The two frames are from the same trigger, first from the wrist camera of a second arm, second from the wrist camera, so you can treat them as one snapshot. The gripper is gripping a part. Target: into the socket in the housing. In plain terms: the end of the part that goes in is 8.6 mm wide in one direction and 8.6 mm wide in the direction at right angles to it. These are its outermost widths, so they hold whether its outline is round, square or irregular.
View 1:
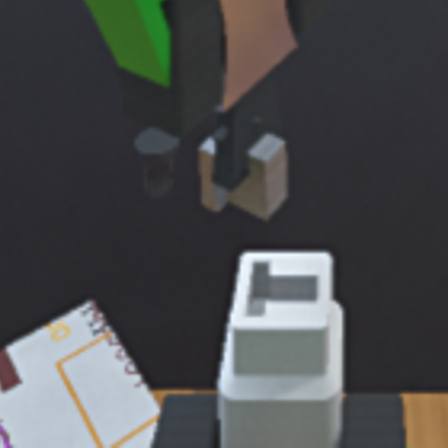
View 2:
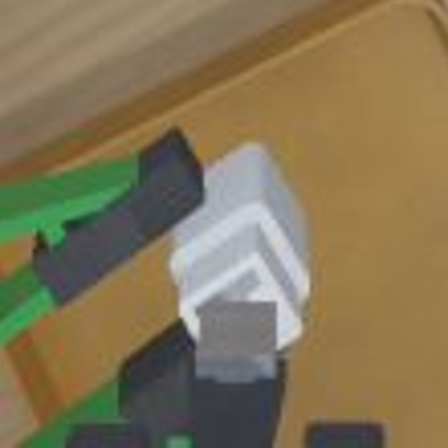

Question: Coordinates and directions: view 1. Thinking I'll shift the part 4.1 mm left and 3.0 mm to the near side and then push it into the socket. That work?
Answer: Not yet. That move goes the wrong way. Swing the part's back end 5° to the far side, pivoting on its tip. Roll it 31° counterclockwise, as seen from its back end. Shift the part 4.1 mm right and 3.0 mm to the near side. Then guide it straight in.
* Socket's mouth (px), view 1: (283, 288)
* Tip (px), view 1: (249, 197)
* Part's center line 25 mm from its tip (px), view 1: (245, 19)
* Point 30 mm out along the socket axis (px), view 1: (281, 62)
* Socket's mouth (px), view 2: (240, 318)
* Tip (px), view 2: (240, 336)
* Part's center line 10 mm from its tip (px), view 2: (233, 409)
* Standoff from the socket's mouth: 10.4 mm
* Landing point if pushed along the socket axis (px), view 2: (239, 276)
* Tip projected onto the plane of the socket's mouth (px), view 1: (250, 272)
